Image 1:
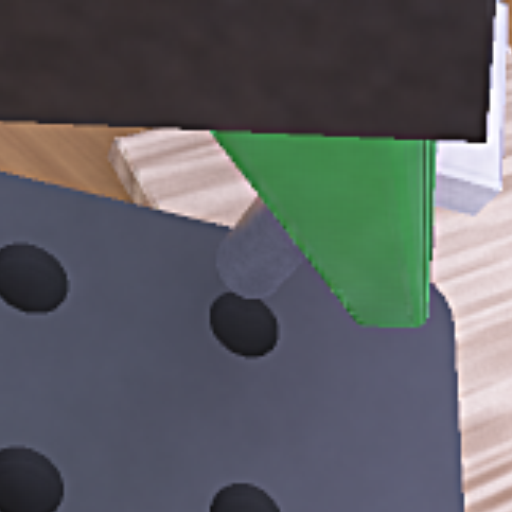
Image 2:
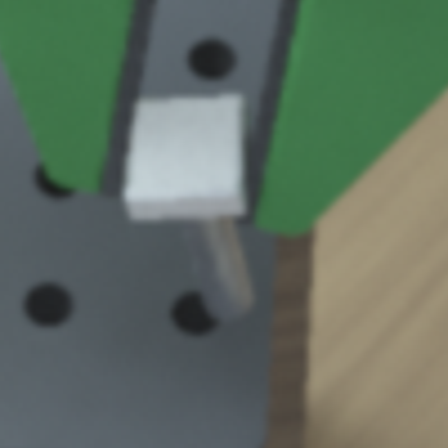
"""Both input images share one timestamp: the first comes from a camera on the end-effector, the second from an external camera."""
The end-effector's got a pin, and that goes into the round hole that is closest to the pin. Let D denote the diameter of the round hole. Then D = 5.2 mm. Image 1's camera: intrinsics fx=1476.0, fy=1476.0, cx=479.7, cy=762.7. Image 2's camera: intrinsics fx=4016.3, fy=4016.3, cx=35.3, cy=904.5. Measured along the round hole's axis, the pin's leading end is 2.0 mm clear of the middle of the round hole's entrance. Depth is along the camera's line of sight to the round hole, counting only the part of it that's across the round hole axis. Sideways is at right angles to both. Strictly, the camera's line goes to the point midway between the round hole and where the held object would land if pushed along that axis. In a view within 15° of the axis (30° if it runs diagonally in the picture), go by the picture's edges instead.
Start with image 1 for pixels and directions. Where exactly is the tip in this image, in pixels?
(247, 267)
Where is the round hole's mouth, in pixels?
(244, 324)
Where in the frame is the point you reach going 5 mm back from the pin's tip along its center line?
(271, 240)
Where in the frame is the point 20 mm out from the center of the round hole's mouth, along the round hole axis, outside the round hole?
(350, 155)
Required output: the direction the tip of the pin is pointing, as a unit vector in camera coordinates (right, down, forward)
[-0.45, 0.07, 0.89]
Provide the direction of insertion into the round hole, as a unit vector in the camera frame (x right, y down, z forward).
[-0.45, 0.25, 0.86]
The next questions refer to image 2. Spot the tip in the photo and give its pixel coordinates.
(229, 301)
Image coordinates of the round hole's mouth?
(196, 313)
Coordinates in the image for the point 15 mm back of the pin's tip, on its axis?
(207, 223)
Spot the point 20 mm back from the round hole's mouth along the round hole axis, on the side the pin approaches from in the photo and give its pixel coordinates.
(202, 209)
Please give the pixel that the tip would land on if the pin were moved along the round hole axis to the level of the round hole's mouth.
(228, 311)
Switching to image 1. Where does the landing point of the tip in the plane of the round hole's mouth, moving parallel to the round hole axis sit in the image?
(238, 283)
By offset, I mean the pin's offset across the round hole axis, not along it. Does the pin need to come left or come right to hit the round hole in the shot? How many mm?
Right, 1.8 mm
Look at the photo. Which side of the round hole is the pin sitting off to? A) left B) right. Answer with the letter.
A
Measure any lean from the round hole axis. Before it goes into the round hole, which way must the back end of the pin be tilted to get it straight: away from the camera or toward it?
The back end must be tilted 9° away from the camera.
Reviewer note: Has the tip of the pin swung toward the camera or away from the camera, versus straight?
The tip has swung 9° away from the camera.
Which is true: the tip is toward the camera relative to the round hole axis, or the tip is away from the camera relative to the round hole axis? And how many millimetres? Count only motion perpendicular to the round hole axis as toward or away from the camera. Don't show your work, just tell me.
away, 2.7 mm
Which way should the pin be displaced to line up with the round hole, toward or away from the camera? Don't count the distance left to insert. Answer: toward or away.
toward
